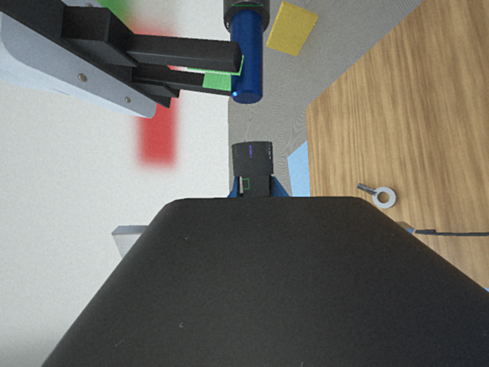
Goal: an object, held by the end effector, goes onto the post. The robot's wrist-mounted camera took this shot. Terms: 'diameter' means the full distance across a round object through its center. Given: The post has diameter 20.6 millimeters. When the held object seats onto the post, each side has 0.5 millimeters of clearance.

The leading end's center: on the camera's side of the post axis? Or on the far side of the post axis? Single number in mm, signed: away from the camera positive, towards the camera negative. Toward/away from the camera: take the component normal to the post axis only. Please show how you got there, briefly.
Leading end at [251, 144], post at [246, 99]
Gap along the axis ≈ 27.0 mm
Pushed straight on, it lands at [251, 105]
Its miss has a component of 6.1 px away from the camera
Scale that way ≈ 0.56 px/mm
Offset = 6.1 / 0.56 = 10.9 mm
Answer: 10.9
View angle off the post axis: 69°
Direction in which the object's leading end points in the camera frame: [-0.06, -0.99, -0.10]
